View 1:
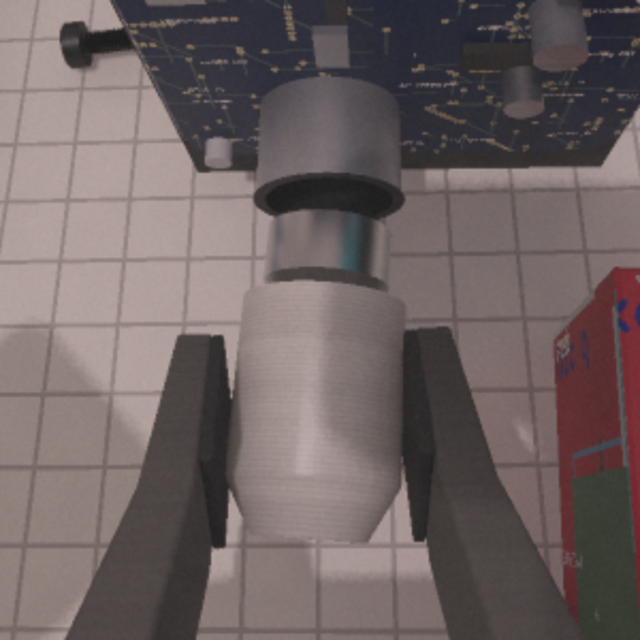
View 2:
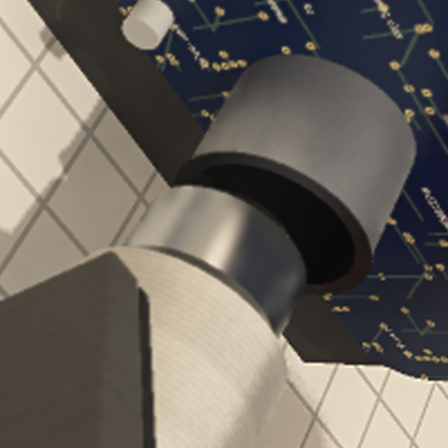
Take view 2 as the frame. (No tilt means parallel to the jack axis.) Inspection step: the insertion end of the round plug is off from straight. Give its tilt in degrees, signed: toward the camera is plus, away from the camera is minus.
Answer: -3°

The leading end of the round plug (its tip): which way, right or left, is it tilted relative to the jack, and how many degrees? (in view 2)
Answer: Right, 2°

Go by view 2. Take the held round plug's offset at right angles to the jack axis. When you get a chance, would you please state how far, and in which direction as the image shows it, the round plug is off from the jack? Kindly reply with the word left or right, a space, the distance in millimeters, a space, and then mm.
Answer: left 3.0 mm

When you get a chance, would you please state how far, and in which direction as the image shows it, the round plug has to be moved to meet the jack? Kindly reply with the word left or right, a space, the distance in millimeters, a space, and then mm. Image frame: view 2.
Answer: right 3.0 mm

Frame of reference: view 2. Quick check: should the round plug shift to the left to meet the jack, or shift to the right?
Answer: It should shift to the right.

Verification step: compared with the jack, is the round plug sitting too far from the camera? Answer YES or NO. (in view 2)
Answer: YES

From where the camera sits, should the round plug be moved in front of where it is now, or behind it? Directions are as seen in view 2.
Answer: in front

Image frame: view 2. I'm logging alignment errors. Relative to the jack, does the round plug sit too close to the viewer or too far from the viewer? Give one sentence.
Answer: It sits too far from the viewer.
